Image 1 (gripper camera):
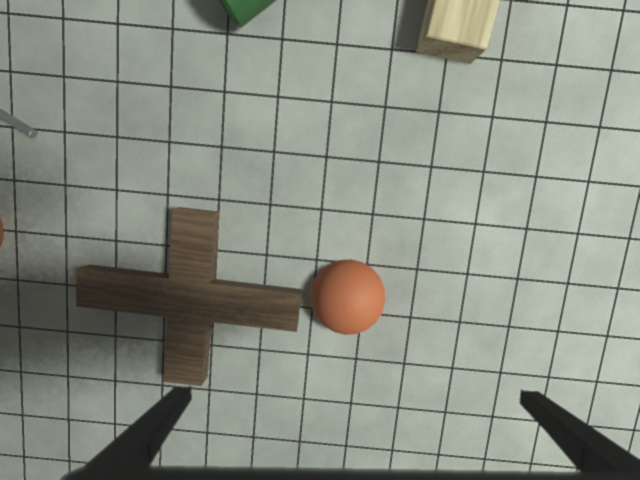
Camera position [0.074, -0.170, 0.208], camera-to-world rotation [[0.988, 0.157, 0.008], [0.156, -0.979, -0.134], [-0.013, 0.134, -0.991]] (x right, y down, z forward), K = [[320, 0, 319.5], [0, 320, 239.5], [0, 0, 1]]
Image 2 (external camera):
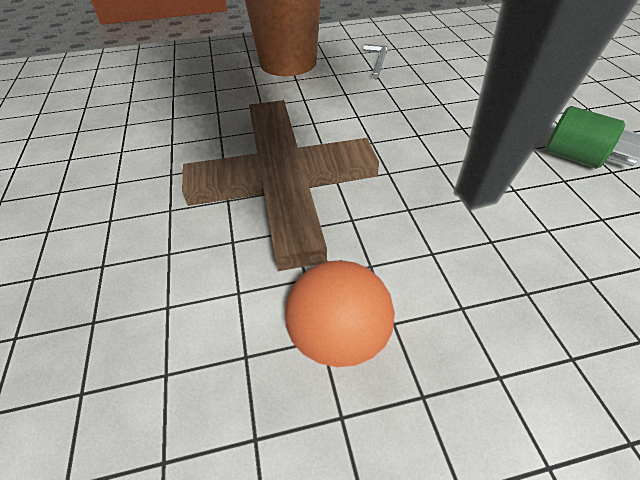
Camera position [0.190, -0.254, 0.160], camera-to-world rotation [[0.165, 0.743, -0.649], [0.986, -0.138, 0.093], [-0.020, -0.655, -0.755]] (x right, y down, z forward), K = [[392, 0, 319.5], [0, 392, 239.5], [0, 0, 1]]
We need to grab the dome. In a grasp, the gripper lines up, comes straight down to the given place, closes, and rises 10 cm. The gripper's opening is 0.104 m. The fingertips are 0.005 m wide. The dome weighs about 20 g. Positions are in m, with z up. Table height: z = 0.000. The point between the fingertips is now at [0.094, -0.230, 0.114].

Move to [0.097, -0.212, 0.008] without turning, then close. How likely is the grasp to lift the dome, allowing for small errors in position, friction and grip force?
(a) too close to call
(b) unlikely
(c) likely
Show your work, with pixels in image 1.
Open fingertips: [267, 266] and [429, 267]
Their height above the table: 0.008 m
Way in: clear.
The fingers overlap it by 0.009 m from their tips.
They meet a corner or a slope.
That's too steep for friction to hold.
Answer: b
